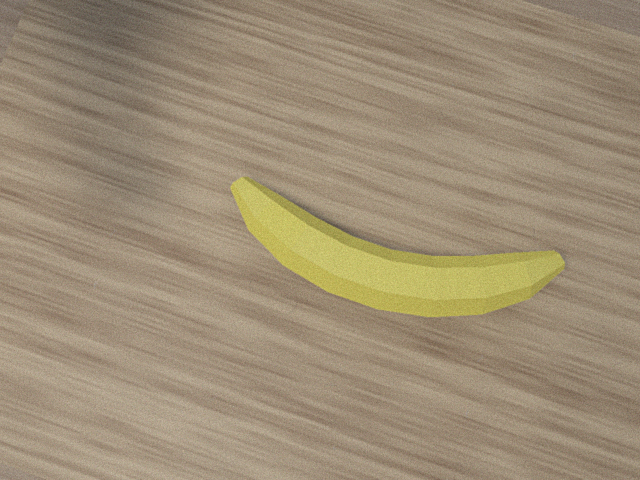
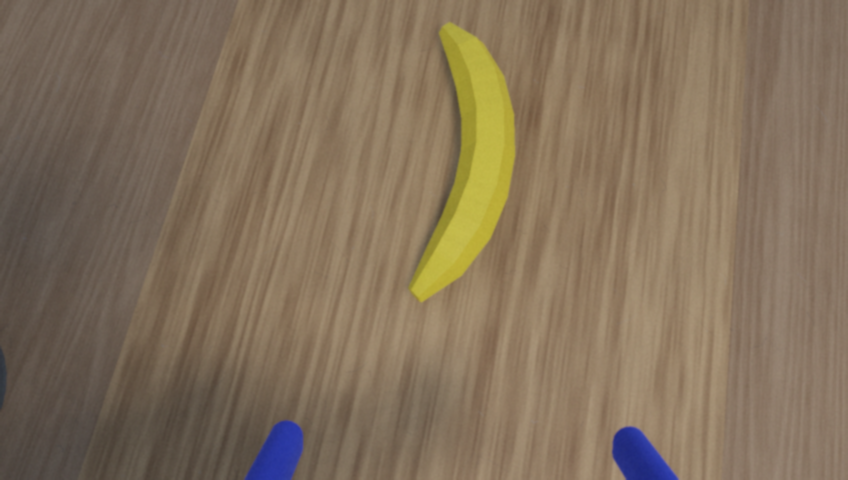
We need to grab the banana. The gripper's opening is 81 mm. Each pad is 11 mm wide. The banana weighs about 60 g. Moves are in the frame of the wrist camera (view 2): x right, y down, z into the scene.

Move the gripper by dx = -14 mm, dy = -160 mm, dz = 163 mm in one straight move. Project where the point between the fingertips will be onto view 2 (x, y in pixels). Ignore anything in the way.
[414, 33]

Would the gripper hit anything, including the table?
No.

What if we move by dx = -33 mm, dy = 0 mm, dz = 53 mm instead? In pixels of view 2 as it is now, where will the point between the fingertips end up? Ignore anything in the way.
[353, 392]

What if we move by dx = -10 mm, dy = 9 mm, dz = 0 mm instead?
[421, 473]

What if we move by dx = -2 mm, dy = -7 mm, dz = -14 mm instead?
[453, 428]

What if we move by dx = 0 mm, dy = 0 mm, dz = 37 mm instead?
[452, 405]

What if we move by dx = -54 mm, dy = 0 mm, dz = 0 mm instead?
[253, 440]

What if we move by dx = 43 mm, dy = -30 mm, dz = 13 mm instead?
[606, 320]
